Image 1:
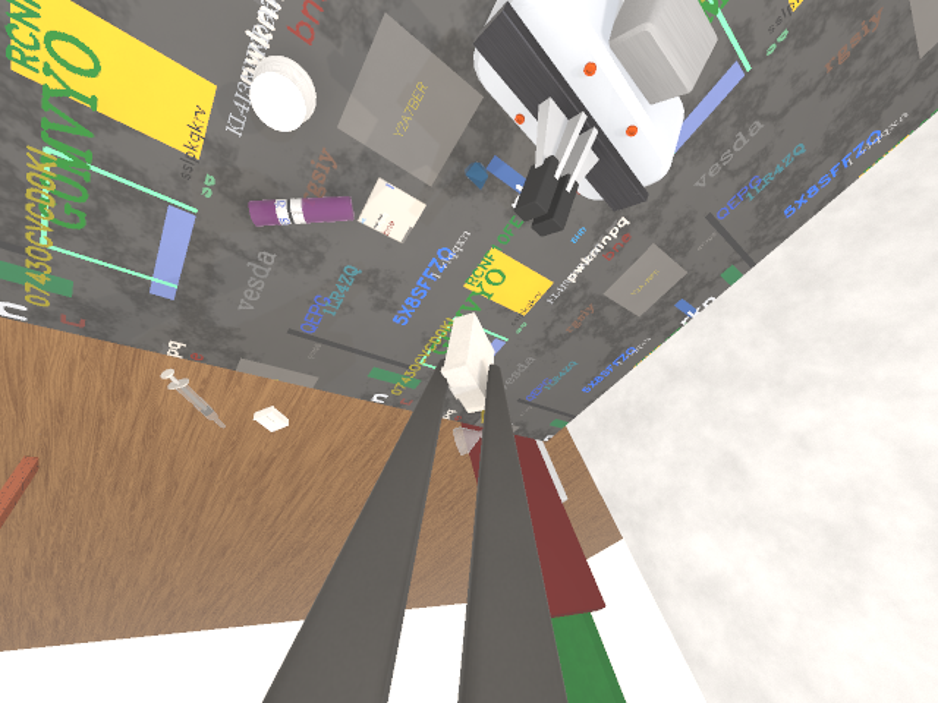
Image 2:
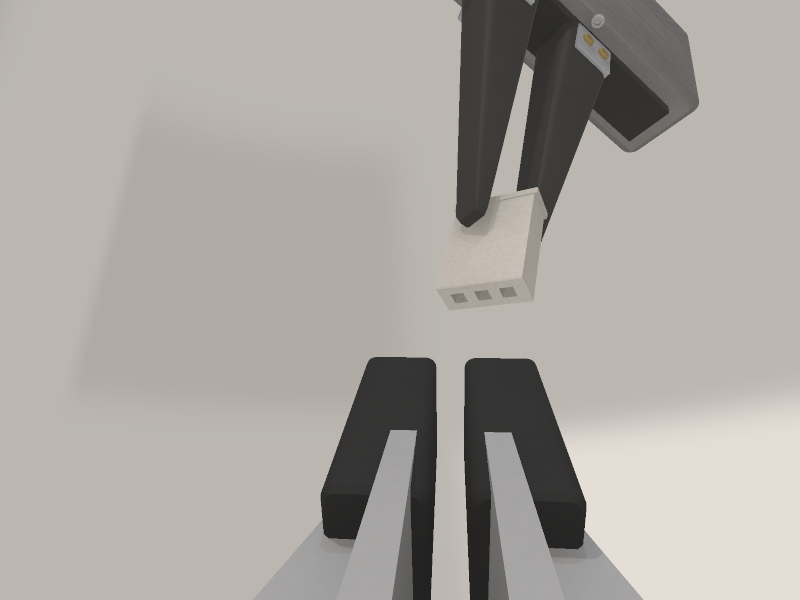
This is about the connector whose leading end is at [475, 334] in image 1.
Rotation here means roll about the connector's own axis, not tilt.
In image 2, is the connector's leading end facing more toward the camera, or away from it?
Toward

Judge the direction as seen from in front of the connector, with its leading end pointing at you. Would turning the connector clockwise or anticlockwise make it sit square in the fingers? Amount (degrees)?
Anticlockwise, 28.4°
